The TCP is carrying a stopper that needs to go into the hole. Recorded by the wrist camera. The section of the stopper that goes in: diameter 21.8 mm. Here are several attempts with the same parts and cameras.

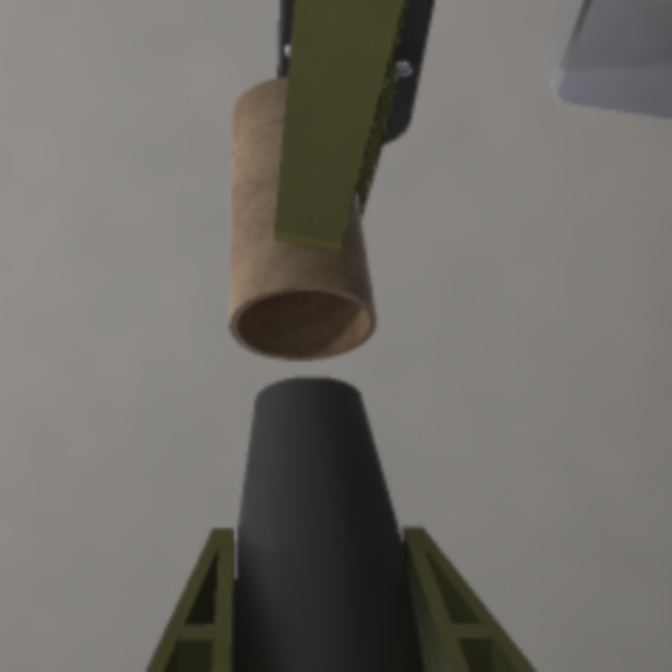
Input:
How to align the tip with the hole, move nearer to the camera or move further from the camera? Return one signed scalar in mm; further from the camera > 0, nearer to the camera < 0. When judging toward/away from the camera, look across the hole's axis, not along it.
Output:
0
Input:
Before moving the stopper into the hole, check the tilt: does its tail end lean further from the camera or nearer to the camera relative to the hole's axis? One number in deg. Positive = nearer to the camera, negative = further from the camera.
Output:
0
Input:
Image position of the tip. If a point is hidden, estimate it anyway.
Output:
(308, 401)

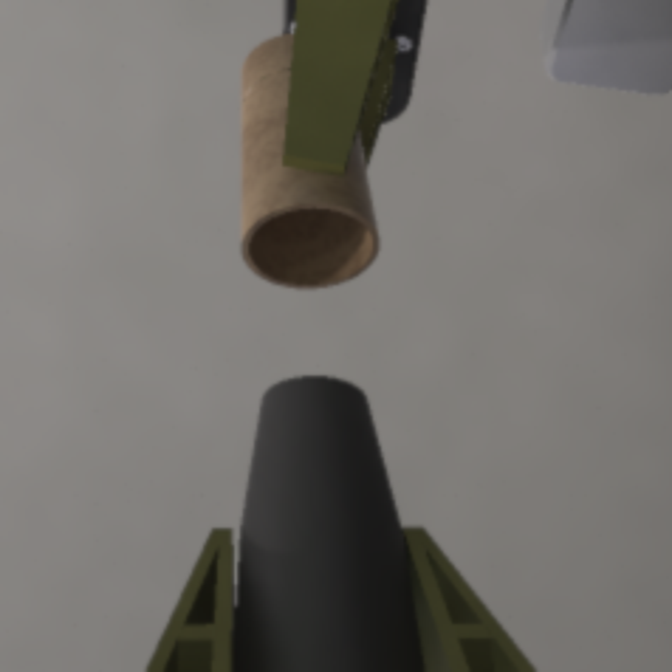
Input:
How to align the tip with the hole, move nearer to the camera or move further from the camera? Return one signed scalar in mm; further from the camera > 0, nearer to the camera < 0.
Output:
-5
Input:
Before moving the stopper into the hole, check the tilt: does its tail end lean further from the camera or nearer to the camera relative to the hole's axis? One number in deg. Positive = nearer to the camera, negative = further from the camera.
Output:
0
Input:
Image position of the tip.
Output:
(314, 403)

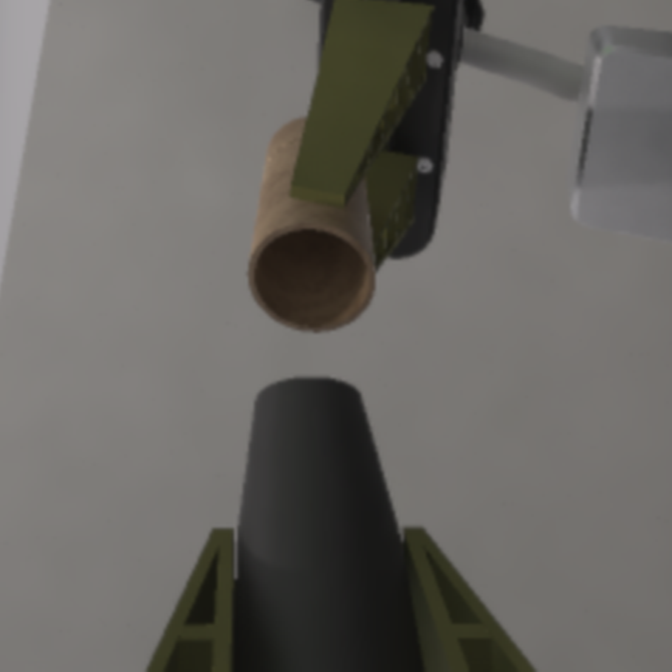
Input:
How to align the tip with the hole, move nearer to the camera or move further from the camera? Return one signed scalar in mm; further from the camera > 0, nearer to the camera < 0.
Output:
0
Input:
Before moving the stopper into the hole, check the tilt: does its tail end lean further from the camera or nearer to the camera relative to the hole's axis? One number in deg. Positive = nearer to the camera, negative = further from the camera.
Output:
-22
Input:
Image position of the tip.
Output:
(308, 401)

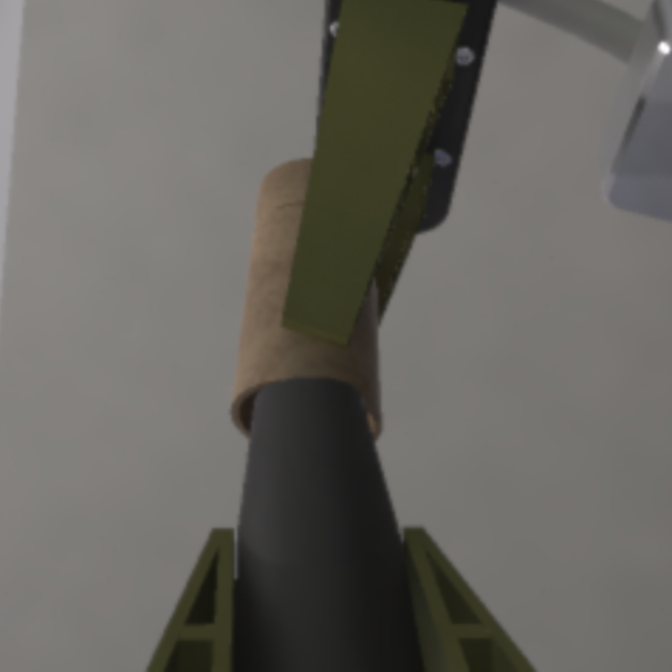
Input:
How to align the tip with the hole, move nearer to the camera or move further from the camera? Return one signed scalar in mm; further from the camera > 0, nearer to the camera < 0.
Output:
9
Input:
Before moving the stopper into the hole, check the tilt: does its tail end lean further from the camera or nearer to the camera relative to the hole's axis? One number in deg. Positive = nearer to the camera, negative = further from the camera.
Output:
-5
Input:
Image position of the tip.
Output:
(308, 401)

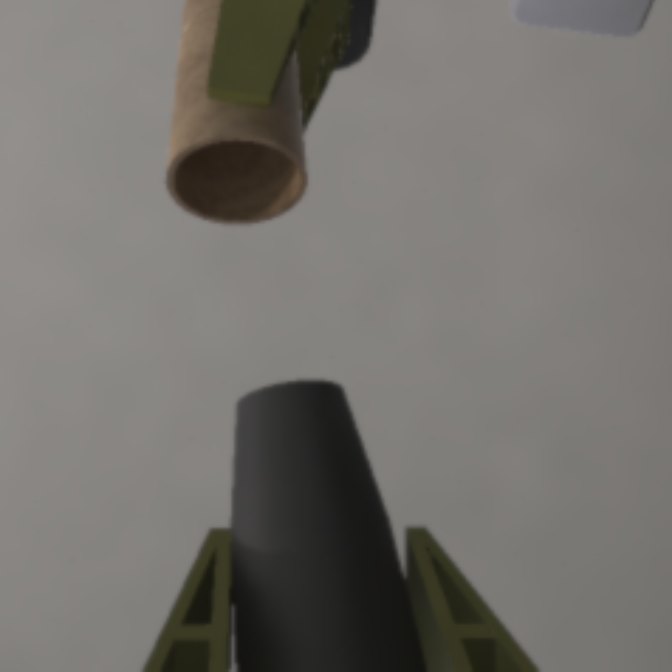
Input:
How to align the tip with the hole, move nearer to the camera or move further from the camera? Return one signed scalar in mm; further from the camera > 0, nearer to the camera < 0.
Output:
-13
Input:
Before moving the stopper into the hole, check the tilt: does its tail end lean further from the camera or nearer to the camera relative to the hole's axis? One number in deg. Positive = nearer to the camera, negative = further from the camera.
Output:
-7
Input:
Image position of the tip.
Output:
(290, 399)

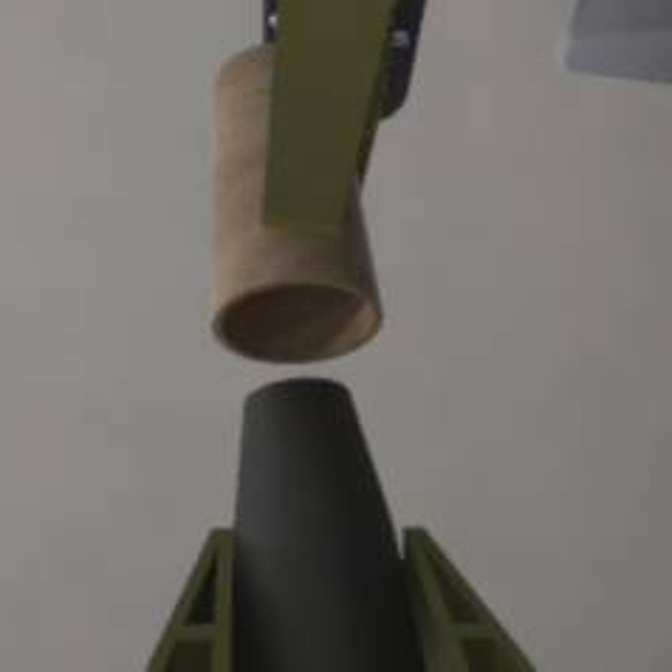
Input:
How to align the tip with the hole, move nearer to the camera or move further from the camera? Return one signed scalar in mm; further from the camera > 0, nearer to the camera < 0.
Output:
-16
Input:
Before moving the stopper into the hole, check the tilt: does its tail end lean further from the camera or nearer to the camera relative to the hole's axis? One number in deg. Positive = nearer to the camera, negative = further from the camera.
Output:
-1
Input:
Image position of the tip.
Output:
(297, 400)
